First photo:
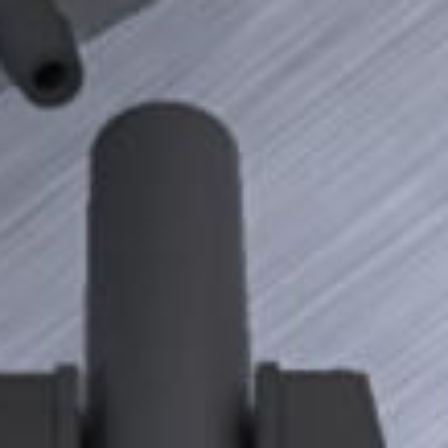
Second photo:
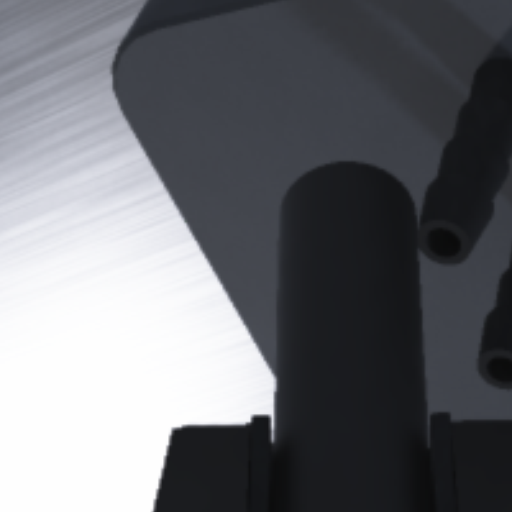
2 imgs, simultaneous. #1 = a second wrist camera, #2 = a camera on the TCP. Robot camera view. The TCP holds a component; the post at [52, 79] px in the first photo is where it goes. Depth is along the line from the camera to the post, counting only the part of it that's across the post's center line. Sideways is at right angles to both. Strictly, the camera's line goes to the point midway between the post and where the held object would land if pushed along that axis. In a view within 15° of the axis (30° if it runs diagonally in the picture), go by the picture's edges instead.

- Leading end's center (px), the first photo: (164, 162)
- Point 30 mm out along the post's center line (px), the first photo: (163, 290)
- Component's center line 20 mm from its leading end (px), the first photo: (166, 322)
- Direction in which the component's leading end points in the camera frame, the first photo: [-0.03, -0.74, 0.67]
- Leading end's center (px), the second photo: (348, 217)
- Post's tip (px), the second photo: (443, 242)
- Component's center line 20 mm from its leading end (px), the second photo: (350, 361)
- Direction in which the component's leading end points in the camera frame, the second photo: [-0.03, -0.74, 0.67]
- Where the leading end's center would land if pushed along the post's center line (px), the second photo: (365, 178)
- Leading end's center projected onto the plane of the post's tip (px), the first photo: (144, 126)
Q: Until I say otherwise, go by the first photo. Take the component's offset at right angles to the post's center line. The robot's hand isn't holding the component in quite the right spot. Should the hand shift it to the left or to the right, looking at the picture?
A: It should shift it to the left.
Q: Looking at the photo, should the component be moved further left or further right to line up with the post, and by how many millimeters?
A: Further left, 5 mm
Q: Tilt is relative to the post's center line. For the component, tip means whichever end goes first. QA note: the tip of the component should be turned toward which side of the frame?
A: Left
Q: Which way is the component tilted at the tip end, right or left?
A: Right
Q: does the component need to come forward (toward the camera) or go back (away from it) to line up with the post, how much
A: forward, 8 mm
